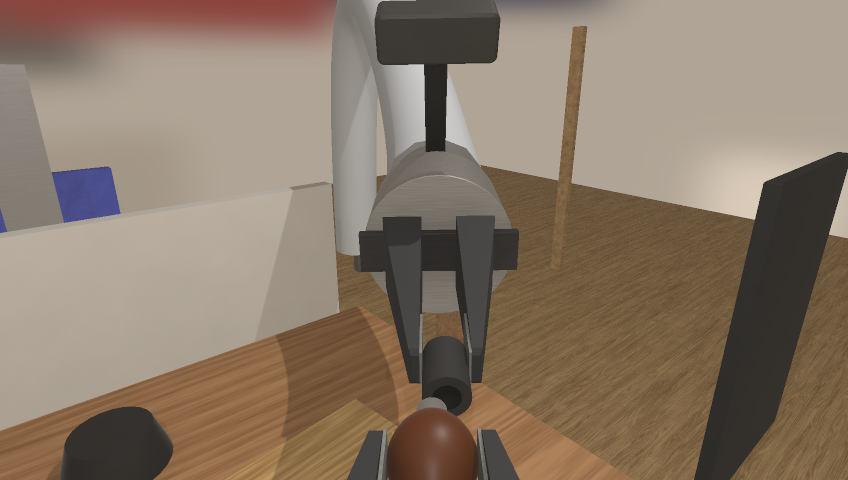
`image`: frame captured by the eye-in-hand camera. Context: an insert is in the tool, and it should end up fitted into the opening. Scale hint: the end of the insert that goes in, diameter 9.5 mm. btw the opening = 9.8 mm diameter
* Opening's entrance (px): [447, 397]
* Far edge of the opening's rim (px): [447, 409]
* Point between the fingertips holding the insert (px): [432, 446]
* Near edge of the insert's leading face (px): [431, 397]
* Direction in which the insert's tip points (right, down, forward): [0.01, -0.37, 0.93]
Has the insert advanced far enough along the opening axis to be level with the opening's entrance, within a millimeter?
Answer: No
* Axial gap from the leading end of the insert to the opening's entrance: 4.9 mm
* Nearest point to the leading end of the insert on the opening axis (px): [447, 408]
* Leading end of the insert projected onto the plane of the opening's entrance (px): [431, 398]
